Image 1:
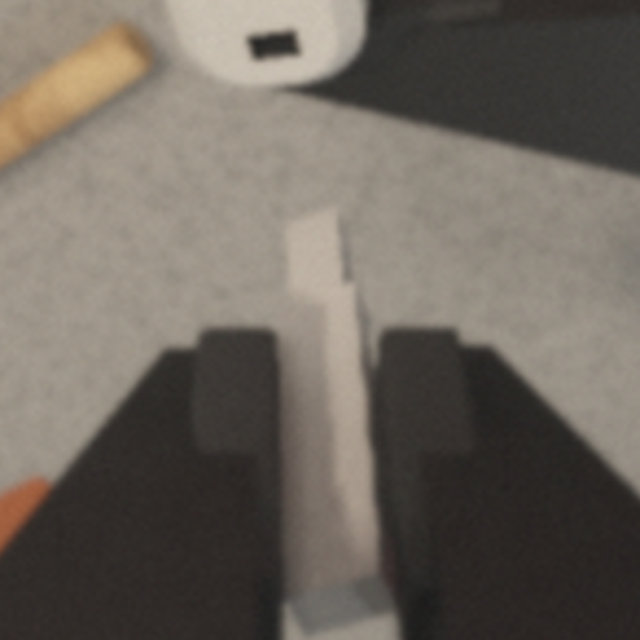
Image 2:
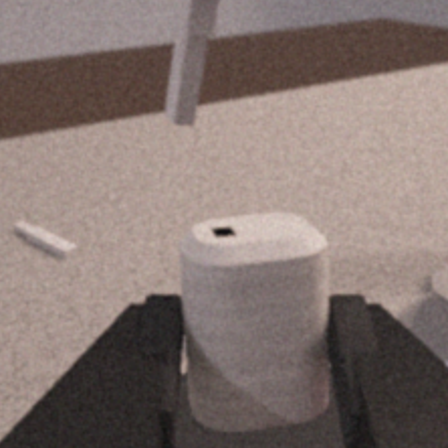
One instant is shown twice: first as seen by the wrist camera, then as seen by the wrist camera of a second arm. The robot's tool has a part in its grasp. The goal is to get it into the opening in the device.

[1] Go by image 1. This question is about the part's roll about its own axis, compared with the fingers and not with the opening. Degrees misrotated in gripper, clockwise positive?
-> -22.0°
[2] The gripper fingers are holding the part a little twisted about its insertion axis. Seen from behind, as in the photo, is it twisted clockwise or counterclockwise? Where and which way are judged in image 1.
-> Counterclockwise
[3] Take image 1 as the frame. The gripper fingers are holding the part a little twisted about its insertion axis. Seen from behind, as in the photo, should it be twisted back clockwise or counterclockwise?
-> Clockwise
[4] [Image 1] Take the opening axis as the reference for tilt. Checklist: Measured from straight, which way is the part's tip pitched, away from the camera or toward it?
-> The tip is pitched 12.8° away from the camera.
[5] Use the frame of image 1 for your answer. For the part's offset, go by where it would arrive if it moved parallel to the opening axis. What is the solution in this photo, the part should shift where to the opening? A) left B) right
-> A
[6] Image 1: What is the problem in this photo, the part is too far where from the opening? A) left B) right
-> B
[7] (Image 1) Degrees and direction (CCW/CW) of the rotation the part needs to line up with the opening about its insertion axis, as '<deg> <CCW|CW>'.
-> 10.0 CW
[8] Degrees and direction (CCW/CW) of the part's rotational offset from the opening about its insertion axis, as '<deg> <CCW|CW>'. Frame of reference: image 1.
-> 10.0 CCW
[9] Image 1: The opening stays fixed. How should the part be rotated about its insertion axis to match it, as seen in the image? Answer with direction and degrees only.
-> clockwise 10.0 degrees
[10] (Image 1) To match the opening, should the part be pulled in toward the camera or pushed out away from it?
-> Pulled in
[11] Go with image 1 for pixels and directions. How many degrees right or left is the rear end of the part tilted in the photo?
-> 3.9° right.
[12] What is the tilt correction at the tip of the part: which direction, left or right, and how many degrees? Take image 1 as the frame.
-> Right, 3.9°
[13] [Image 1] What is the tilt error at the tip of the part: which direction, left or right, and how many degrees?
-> Left, 3.9°
